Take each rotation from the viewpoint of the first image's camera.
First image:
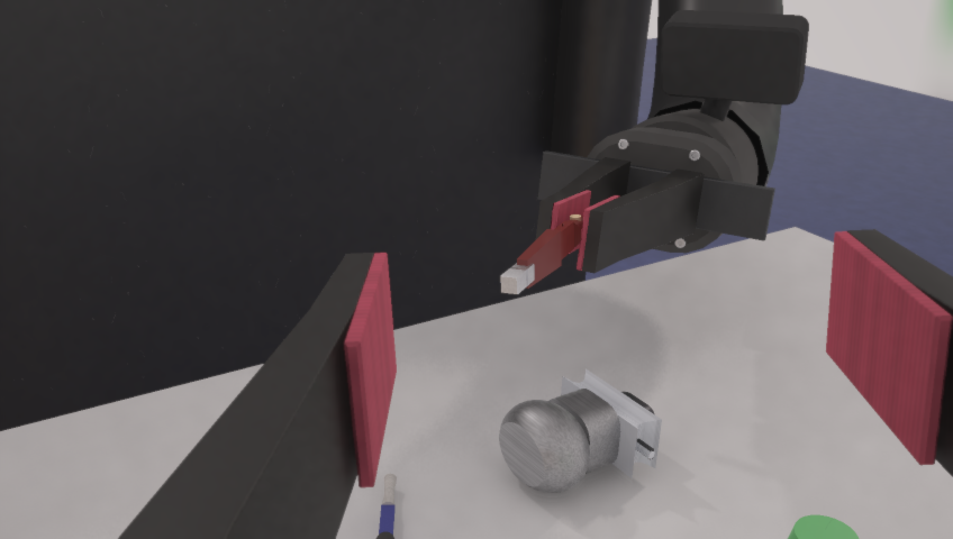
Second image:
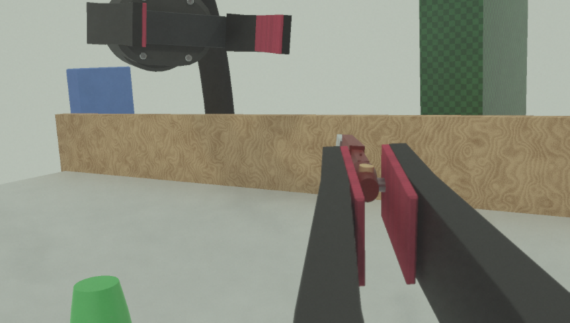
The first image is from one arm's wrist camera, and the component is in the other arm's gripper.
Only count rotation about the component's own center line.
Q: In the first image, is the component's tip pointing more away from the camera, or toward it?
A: Toward
